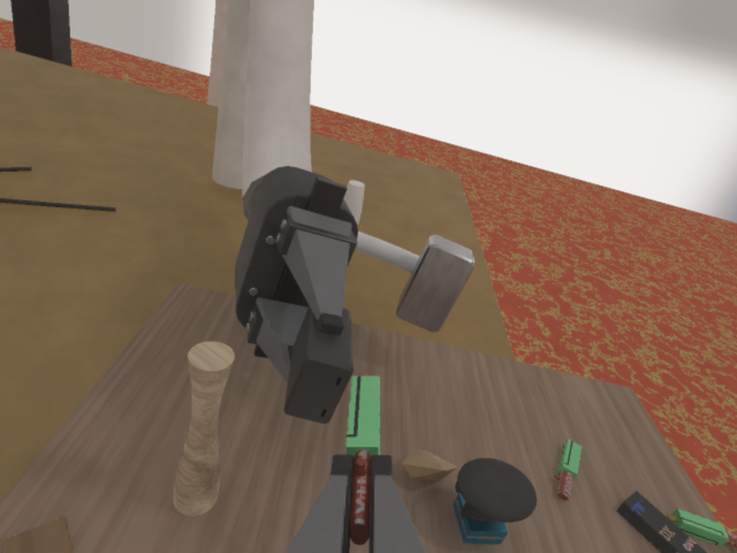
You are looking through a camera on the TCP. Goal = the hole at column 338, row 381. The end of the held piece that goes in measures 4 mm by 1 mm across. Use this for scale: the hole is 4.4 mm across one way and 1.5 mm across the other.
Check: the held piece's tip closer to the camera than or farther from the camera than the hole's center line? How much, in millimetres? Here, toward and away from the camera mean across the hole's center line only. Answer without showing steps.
Closer, 23.3 mm
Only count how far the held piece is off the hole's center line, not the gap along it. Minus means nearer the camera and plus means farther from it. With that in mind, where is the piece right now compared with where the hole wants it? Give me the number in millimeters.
-23.3 mm
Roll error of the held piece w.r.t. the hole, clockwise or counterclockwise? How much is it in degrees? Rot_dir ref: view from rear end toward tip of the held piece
Can't tell exactly from this view: probably between 0.0° and 35.0° counterclockwise. A closer look or another angle would help.
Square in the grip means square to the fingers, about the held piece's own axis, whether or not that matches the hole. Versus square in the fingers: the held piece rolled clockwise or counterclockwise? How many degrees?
Unclear from this view: probably between 29.0° clockwise and 5.0° counterclockwise. A closer look or another angle would help.
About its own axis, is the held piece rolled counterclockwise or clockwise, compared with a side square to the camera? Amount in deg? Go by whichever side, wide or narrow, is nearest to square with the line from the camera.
Hard to tell from this view: somewhere between 8.0° clockwise and 26.0° counterclockwise. I'd look again from closer, or from another side.
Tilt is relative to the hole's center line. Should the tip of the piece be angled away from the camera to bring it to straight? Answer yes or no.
no
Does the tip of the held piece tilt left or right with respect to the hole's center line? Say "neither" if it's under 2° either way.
Right
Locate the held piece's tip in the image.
(366, 378)
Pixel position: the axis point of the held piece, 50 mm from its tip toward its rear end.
(360, 515)
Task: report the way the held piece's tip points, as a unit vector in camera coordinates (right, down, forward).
[0.02, -0.42, 0.91]
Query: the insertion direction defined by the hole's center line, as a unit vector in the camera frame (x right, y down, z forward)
[-0.06, -0.44, 0.90]
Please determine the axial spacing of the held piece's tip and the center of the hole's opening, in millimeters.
27.7 mm
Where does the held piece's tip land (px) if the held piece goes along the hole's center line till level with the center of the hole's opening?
(362, 331)
